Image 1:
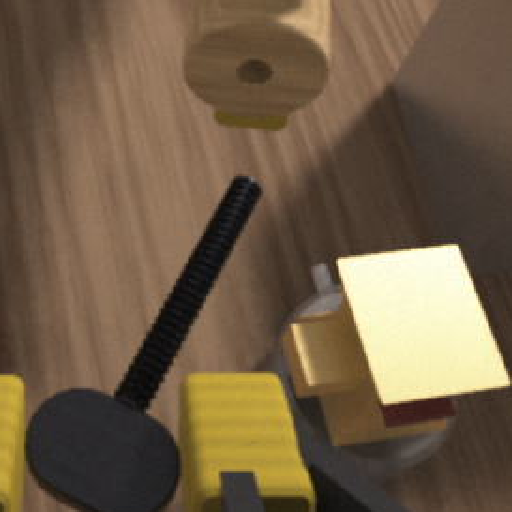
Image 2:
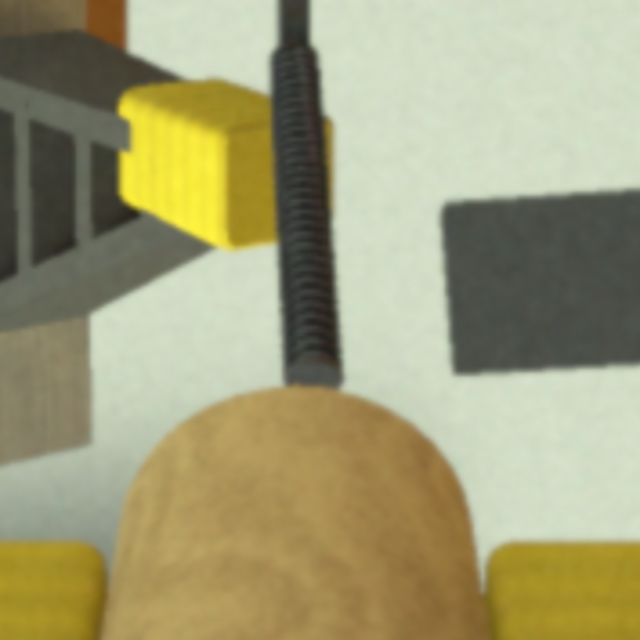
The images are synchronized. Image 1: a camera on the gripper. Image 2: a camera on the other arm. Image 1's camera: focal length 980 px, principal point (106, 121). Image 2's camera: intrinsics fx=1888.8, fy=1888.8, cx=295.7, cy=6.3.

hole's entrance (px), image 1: (254, 73)
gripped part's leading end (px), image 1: (247, 186)
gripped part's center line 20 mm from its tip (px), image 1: (176, 318)
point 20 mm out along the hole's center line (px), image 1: (246, 201)
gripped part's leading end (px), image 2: (313, 382)
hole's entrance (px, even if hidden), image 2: (296, 538)
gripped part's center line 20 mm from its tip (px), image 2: (300, 164)
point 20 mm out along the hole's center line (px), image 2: (296, 357)
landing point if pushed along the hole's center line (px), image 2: (316, 540)
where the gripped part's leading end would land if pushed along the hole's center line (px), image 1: (254, 78)

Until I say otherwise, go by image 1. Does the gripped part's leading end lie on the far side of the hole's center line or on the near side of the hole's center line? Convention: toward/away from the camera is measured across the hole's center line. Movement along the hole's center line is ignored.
far side

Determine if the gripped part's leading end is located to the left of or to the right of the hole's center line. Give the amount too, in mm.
0.0 mm

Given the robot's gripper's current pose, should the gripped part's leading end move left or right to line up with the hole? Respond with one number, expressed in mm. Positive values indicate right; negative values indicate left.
0.0

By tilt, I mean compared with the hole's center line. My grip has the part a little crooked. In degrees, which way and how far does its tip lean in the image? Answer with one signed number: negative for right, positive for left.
-19°

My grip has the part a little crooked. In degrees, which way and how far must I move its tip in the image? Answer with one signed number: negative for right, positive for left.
19°

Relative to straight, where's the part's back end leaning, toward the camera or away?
It's leaning toward the camera.

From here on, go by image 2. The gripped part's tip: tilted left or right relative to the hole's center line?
right

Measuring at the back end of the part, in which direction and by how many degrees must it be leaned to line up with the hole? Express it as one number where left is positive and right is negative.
-2°

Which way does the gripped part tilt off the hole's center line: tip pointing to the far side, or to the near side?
far side

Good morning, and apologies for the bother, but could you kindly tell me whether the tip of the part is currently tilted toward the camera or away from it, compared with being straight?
Away
